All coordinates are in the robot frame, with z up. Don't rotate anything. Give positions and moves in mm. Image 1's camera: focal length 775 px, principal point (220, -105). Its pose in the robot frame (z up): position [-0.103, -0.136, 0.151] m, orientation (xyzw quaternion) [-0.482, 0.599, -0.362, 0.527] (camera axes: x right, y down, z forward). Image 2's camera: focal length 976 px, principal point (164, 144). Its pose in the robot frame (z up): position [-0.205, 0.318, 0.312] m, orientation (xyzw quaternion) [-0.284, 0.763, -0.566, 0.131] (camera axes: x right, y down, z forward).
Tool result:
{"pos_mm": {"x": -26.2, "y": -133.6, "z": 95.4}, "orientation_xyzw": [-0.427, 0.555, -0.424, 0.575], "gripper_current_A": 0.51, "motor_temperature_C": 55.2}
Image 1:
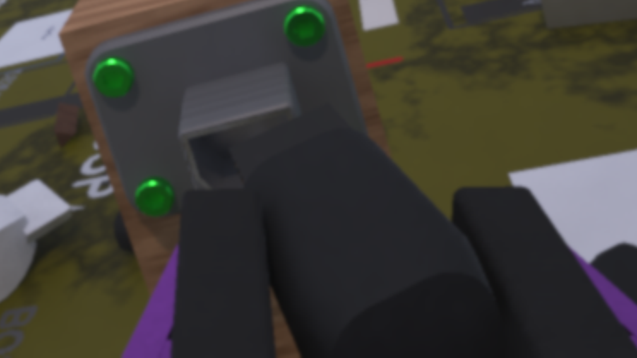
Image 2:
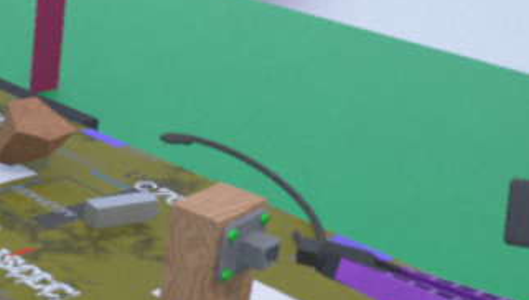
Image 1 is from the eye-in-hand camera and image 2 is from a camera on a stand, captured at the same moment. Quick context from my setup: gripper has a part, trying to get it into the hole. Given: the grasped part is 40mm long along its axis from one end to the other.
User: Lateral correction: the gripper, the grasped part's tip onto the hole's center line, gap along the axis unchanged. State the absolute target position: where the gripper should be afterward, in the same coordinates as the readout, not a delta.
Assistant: {"x": -26.2, "y": -125.9, "z": 90.3}
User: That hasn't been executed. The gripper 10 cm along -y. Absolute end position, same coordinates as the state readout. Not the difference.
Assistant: {"x": -26.2, "y": -233.6, "z": 95.4}
